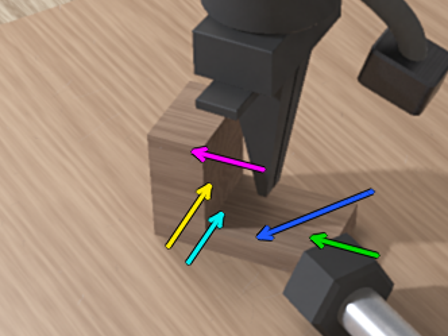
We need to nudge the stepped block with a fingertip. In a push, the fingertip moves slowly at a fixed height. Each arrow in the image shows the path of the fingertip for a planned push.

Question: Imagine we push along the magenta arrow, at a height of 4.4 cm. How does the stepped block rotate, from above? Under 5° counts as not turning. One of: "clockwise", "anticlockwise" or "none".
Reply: none
